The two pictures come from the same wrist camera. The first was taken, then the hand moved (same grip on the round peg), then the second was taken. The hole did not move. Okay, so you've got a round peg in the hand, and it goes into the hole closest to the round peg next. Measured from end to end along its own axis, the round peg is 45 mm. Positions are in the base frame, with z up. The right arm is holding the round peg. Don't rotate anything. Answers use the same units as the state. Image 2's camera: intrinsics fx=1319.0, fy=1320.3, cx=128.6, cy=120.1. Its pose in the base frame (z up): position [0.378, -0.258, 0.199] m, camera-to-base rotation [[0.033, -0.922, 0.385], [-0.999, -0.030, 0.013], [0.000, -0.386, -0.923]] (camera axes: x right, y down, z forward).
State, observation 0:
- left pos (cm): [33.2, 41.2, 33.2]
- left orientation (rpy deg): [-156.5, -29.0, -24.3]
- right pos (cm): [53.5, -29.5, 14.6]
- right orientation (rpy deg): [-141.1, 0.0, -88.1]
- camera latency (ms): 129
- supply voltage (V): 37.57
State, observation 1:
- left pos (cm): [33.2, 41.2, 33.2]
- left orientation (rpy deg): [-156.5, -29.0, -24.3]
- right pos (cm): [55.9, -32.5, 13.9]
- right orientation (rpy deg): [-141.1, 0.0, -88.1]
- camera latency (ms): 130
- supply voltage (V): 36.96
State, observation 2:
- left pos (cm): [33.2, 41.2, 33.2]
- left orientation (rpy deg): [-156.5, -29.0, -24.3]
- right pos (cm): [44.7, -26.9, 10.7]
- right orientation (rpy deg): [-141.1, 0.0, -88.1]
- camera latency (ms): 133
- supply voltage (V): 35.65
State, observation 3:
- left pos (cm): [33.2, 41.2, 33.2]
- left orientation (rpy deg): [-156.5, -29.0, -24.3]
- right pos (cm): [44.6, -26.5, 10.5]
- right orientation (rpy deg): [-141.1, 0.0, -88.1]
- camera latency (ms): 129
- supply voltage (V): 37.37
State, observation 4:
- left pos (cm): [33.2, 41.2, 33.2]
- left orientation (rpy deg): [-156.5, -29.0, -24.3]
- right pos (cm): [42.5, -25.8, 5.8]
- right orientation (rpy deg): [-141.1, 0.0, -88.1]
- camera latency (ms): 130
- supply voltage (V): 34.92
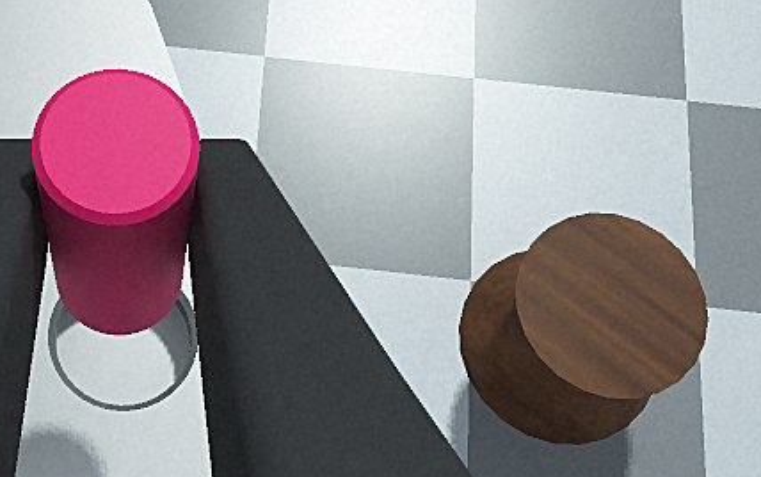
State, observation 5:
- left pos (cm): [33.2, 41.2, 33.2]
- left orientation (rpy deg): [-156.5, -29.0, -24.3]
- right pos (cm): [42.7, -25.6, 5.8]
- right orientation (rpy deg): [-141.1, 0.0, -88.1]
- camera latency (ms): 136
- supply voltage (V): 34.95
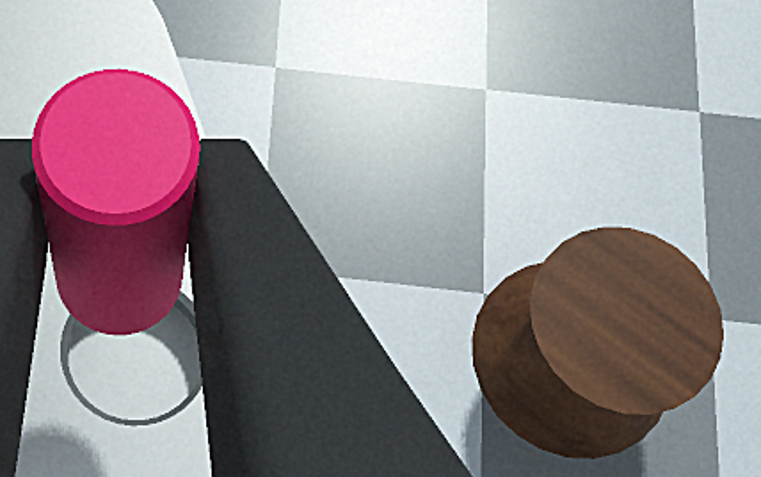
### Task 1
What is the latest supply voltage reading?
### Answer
34.95 V
